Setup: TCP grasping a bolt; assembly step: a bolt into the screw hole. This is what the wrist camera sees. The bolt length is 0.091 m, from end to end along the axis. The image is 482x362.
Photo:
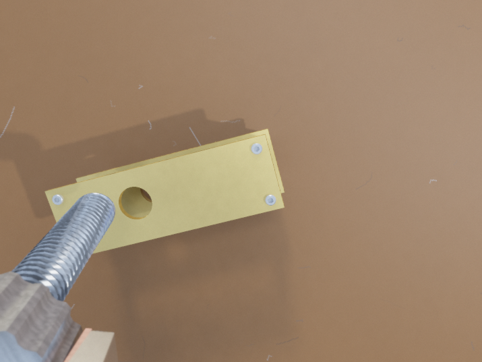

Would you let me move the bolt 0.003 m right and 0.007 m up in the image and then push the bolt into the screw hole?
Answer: Not yet. That move goes the wrong way. Swing the bolt's back end 9° left and 6° up in the image, pivoting on its tip. Move the bolt 0.003 m right and 0.007 m down in the image. Then guide it straight in.
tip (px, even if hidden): (96,209)
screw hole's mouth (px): (135,203)
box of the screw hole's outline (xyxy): [118, 186, 152, 219]
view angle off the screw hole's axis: 27°
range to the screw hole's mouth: 20.4 cm
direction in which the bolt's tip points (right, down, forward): [-0.13, -0.29, 0.95]
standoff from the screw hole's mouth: 0.034 m
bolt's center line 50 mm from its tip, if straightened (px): (11,262)
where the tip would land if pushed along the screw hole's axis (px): (129,189)
